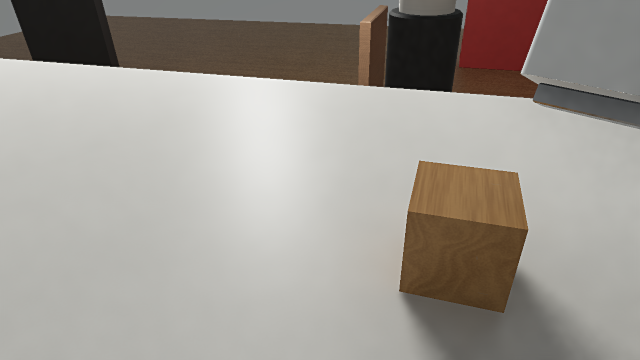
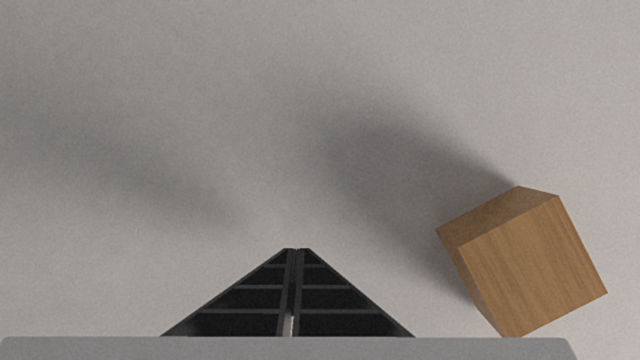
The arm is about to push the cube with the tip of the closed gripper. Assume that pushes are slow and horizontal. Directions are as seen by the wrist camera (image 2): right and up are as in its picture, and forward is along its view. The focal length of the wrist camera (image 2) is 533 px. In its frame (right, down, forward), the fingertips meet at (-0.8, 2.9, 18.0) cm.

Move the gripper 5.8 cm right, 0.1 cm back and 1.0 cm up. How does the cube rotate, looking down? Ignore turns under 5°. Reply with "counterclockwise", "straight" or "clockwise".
clockwise

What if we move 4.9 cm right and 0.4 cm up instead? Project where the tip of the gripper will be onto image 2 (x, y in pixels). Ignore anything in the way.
(442, 253)

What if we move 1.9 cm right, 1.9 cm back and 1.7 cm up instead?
(357, 216)

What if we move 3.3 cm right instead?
(394, 264)

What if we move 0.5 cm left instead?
(282, 264)
